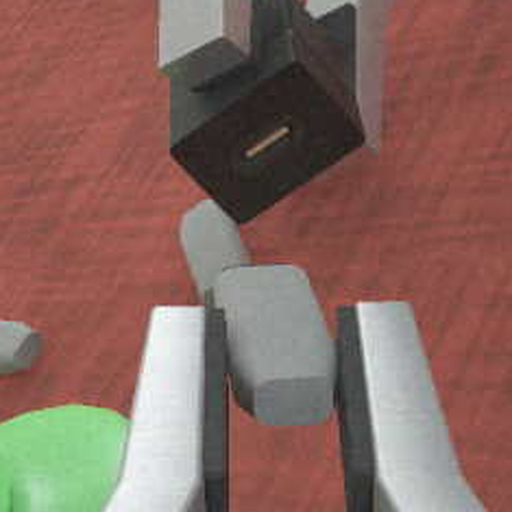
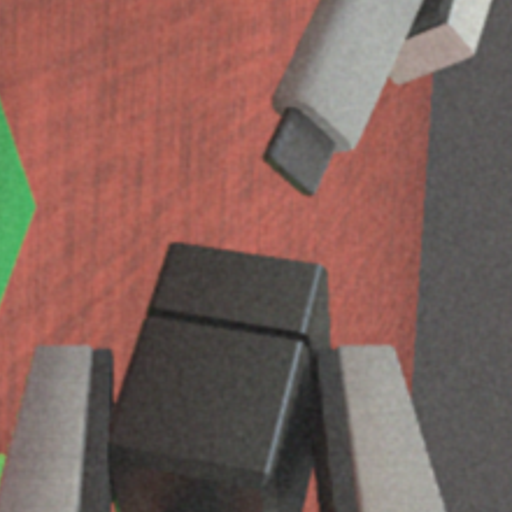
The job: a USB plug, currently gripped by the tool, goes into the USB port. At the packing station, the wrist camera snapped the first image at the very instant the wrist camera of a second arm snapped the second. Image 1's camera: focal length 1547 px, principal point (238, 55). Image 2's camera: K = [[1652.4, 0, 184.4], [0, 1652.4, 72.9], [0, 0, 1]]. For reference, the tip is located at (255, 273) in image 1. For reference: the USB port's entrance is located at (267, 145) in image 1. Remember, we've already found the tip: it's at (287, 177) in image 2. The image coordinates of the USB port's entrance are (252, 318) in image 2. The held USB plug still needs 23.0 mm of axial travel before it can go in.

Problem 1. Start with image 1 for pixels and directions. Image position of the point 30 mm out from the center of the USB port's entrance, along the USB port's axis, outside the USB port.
(283, 278)
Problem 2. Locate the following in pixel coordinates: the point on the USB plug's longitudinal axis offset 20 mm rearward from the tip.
(273, 333)
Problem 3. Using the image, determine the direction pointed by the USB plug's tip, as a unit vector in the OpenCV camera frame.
[-0.09, -0.18, 0.98]
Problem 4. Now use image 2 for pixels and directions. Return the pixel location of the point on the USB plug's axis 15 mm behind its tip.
(338, 70)
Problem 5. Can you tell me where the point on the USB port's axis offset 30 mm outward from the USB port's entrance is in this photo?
(313, 104)
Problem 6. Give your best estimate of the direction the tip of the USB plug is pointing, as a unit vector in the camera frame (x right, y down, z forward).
[-0.42, 0.80, -0.43]
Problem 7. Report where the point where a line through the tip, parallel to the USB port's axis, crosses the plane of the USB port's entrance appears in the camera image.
(240, 344)
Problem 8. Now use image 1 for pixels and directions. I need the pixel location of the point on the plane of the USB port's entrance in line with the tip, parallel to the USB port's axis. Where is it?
(246, 173)
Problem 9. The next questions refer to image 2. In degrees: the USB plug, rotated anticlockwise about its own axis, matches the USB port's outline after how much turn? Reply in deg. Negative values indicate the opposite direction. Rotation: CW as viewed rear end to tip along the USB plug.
36.9
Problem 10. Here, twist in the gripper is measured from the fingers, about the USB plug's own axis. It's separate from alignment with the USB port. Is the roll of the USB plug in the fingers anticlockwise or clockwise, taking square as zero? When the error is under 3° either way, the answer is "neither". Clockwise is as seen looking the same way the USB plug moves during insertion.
neither
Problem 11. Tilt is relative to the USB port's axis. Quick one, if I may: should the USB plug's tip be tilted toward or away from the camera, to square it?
Toward
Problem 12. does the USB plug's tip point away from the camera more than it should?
yes
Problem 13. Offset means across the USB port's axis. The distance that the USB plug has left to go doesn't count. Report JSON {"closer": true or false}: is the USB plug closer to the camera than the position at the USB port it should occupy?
{"closer": false}
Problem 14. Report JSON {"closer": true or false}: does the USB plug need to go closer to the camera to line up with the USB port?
{"closer": true}
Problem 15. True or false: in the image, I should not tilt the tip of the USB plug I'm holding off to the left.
True
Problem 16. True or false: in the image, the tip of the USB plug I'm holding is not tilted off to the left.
False
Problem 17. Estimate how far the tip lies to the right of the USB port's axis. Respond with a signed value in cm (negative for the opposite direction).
-0.1
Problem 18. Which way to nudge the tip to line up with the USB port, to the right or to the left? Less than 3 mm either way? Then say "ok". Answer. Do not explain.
ok
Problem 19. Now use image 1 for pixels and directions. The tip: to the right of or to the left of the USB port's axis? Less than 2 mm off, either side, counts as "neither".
left
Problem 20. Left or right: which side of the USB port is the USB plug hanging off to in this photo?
left
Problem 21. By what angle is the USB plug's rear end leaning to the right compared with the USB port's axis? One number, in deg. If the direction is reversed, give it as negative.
4.0
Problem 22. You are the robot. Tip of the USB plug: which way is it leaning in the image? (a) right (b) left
b
